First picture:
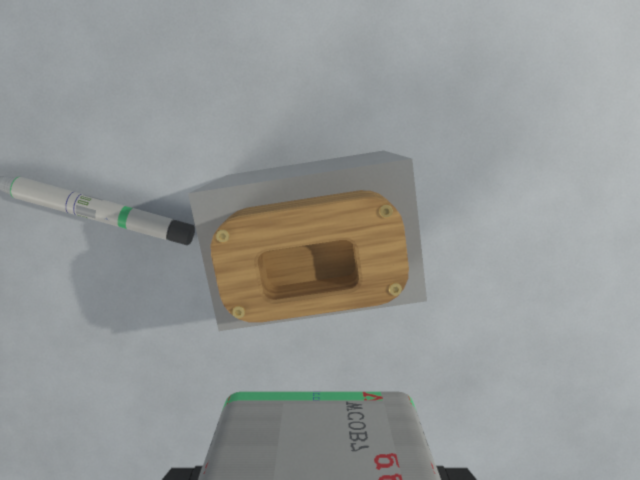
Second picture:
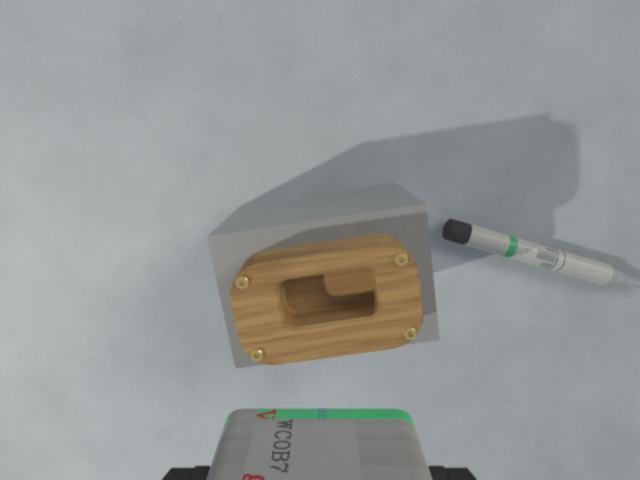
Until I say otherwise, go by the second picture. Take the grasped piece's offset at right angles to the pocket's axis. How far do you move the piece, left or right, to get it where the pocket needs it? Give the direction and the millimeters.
3.2 mm right
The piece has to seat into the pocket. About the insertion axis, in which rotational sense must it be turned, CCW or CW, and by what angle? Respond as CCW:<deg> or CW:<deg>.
CCW:8.7
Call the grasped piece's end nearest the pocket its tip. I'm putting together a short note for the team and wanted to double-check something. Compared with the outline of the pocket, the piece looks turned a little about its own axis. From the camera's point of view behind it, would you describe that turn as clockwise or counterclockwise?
Clockwise
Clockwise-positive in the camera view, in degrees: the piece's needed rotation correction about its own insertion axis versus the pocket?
-8.7°
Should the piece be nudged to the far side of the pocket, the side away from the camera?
Yes
